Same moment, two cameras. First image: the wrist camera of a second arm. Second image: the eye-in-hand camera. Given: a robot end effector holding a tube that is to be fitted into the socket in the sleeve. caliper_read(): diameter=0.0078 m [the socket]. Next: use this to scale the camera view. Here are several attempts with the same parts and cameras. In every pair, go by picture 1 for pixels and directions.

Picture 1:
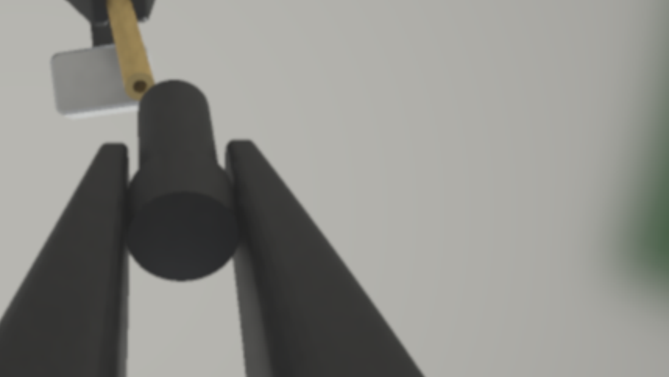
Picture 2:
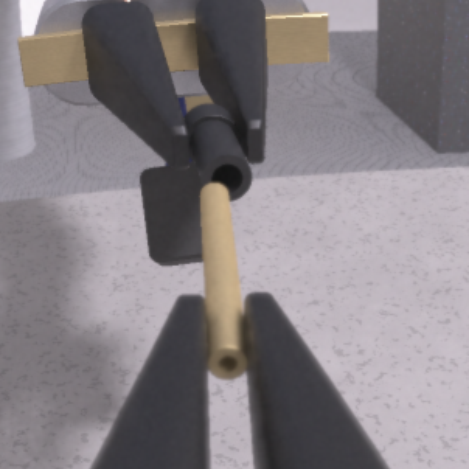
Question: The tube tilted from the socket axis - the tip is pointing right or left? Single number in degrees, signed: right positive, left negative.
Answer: +6

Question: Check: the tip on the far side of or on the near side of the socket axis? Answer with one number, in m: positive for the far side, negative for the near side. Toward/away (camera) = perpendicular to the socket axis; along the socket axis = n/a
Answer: +0.0057

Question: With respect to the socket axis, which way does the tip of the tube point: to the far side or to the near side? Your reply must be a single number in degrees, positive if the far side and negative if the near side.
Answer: -1

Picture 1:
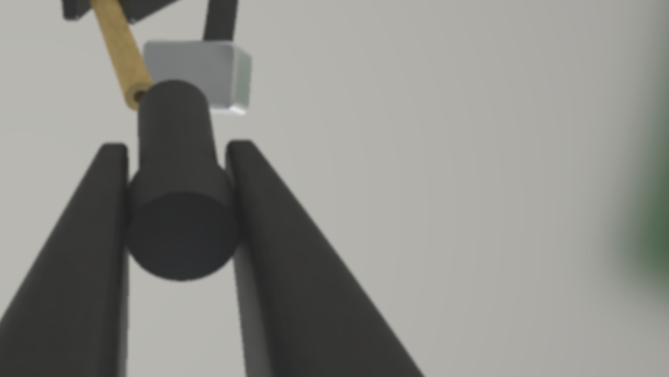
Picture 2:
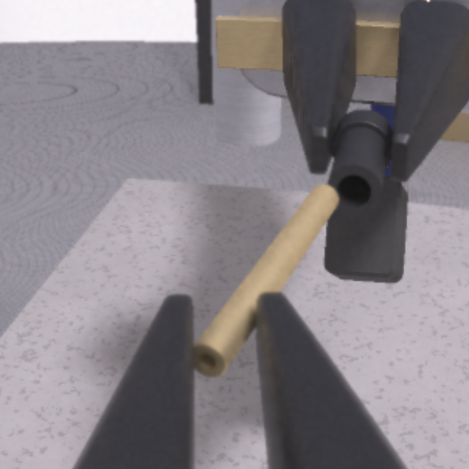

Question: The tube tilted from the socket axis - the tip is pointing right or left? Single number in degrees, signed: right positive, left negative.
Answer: +9

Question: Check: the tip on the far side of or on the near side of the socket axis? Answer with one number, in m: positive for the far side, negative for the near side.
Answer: +0.0022

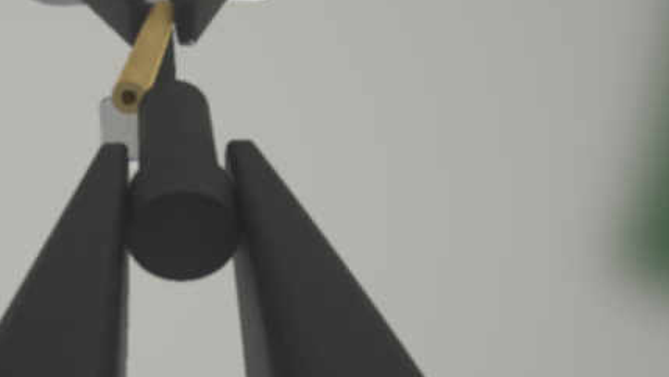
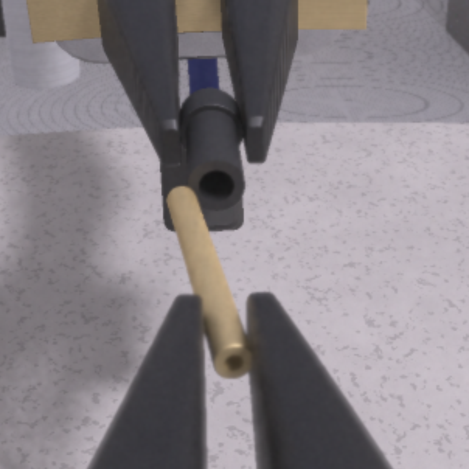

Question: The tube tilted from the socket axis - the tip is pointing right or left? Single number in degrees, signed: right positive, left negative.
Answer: -7

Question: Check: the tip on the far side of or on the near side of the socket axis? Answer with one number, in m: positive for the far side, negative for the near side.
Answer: -0.0024

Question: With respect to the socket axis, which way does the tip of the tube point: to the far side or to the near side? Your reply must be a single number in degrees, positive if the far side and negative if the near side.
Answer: -7

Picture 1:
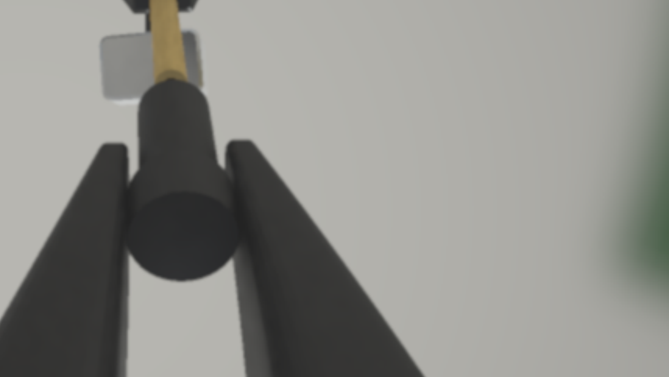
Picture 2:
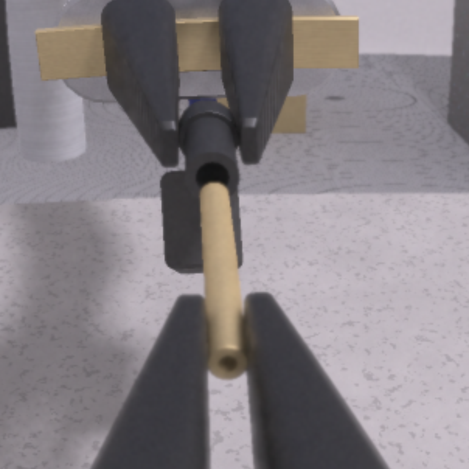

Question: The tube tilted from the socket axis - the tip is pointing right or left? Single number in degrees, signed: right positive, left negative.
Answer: 0

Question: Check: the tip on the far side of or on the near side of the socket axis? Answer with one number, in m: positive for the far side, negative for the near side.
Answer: 0.0000

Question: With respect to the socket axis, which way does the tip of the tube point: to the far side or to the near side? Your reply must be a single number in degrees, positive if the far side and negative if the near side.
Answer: 0

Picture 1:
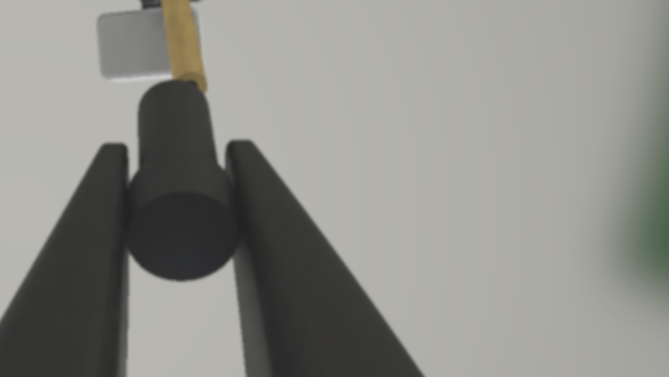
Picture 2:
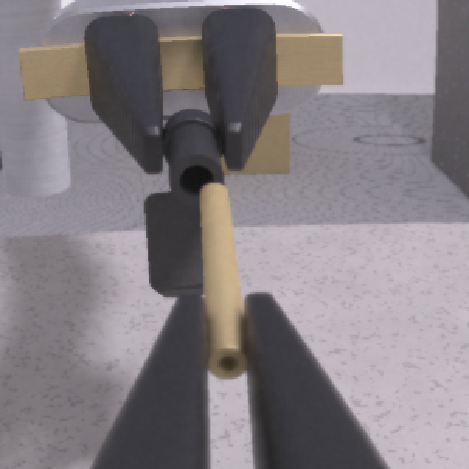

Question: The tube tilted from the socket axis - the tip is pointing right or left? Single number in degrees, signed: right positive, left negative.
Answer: +1

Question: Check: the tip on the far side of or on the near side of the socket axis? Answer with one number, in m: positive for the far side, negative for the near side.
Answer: -0.0005

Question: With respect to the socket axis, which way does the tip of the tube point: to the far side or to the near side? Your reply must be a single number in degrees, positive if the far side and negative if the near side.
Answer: +3
